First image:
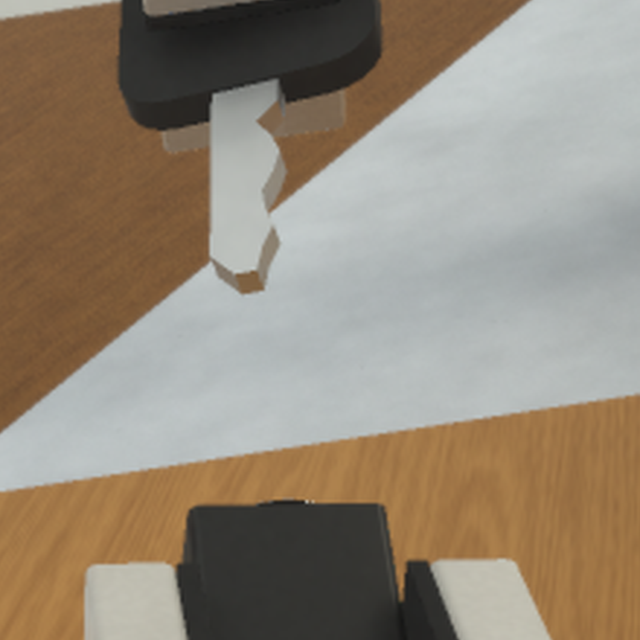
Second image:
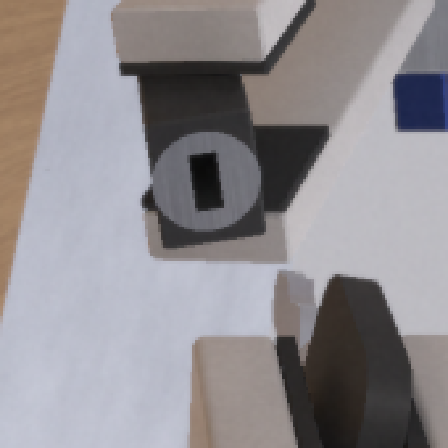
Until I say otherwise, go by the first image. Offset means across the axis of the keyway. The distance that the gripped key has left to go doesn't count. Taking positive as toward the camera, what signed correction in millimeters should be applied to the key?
-6.6 mm

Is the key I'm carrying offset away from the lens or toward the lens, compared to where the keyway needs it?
It's offset toward the lens.

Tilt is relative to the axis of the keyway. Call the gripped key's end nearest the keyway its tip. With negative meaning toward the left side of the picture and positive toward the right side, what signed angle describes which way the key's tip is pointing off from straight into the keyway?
-5°

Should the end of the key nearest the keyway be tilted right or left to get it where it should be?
right

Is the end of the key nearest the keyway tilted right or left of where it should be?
left
